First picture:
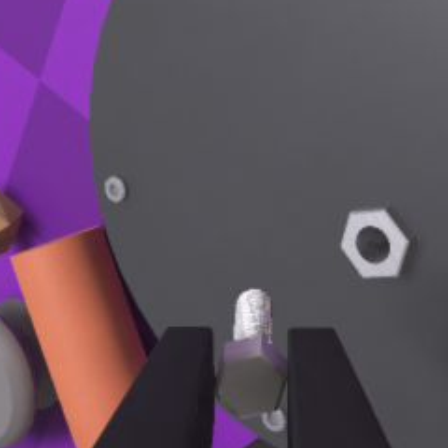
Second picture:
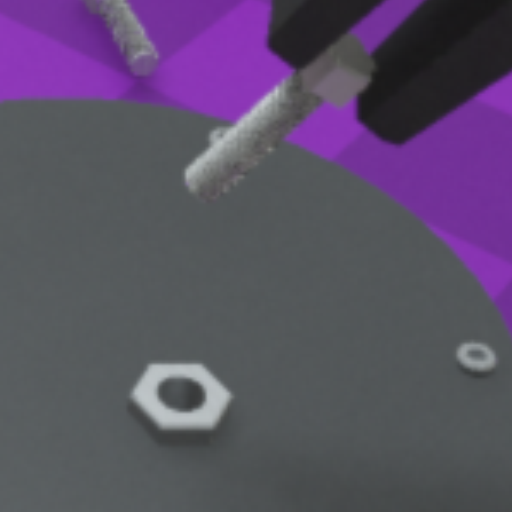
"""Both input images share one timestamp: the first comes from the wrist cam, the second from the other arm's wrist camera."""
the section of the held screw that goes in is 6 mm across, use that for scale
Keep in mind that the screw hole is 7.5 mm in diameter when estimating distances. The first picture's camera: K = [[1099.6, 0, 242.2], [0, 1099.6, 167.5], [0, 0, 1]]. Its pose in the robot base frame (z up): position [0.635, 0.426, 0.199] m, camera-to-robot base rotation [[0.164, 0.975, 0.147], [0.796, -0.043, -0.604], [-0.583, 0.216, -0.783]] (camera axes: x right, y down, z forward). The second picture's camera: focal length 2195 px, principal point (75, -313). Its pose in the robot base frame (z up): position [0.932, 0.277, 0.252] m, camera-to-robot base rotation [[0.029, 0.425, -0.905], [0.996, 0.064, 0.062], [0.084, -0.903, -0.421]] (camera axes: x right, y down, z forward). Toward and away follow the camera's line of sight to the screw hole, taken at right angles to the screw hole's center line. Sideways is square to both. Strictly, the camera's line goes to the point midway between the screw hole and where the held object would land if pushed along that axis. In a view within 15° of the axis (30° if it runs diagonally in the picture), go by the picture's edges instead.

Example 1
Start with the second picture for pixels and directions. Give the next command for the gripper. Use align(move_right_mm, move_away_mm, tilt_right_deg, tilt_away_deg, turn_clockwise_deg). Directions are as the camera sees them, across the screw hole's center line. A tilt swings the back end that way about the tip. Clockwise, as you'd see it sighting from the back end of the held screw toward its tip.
align(1.3, 0.0, -34, -1, 0)
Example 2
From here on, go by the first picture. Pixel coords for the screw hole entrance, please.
(372, 244)
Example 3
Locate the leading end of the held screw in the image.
(254, 305)
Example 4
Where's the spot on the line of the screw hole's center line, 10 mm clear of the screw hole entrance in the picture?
(346, 259)
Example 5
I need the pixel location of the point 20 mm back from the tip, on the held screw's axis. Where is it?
(252, 354)
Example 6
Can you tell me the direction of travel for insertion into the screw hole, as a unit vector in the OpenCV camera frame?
[0.58, -0.22, 0.78]
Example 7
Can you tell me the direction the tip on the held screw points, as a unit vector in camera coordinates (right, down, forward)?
[0.03, -0.24, 0.97]
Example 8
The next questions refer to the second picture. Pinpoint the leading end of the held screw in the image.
(200, 186)
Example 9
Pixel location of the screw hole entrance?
(181, 393)
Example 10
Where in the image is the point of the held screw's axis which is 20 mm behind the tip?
(295, 99)
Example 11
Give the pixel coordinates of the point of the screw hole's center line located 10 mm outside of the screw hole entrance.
(188, 340)
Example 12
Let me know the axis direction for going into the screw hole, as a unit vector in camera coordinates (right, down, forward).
[-0.08, 0.90, 0.42]
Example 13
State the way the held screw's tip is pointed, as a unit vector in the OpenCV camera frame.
[-0.62, 0.68, 0.39]
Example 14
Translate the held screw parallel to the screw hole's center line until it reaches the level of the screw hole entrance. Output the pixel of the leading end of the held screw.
(172, 392)
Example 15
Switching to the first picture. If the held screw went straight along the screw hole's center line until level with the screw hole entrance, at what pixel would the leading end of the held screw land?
(366, 243)
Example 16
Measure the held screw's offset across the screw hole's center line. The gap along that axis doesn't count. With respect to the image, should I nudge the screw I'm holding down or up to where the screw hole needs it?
down
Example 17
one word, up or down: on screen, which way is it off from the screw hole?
up
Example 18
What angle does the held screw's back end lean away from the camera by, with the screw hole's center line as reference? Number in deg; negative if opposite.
-30
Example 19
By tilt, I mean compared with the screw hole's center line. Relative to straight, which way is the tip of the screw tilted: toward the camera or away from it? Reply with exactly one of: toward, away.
away
